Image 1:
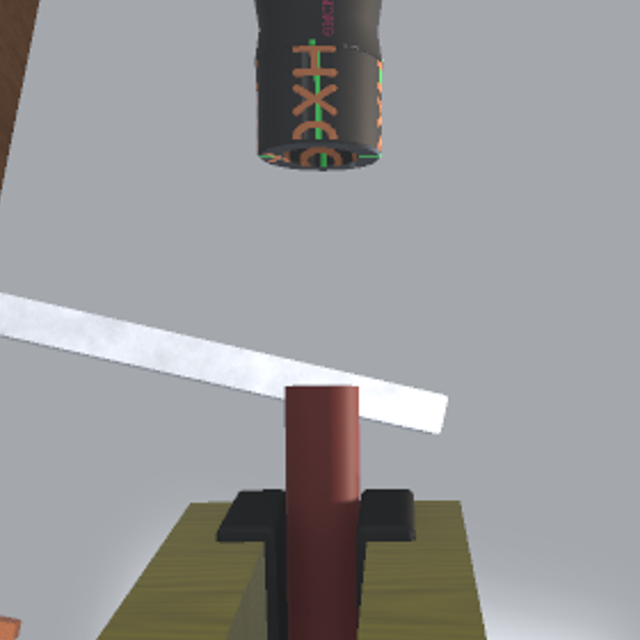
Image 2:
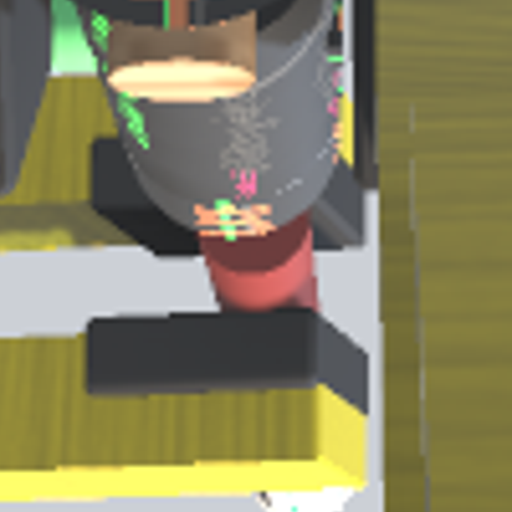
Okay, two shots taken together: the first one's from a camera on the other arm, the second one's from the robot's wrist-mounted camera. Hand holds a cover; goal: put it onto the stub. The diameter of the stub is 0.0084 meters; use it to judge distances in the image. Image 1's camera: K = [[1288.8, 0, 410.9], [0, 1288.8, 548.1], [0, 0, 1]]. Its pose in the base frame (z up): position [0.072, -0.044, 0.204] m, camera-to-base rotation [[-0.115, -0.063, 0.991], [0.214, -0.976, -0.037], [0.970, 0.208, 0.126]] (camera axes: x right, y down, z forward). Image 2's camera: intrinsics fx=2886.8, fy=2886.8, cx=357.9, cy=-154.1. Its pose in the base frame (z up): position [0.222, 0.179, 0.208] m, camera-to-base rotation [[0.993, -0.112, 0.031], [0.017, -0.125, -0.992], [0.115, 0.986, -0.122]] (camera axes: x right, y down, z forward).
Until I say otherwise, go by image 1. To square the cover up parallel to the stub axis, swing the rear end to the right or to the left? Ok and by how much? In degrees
0.1° left
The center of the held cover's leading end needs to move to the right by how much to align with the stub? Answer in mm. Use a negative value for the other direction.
-0.1
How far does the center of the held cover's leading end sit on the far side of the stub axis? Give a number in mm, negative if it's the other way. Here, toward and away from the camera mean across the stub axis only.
0.0
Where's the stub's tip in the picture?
(321, 387)
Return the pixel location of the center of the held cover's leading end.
(319, 157)
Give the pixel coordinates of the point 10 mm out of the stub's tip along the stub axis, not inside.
(320, 297)
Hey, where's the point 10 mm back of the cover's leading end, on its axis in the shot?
(318, 65)
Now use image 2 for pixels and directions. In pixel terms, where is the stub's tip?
(252, 218)
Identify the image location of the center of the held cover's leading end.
(234, 133)
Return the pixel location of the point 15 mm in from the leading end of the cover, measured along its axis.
(222, 71)
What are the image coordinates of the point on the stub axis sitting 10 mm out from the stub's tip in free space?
(246, 186)
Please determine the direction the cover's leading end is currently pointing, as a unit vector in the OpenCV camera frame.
[0.01, 0.34, 0.94]
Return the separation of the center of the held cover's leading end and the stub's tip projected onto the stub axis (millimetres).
25.3
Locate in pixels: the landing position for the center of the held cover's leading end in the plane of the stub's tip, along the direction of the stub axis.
(251, 219)
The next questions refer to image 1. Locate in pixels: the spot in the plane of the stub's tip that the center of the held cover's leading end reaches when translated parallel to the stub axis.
(322, 387)
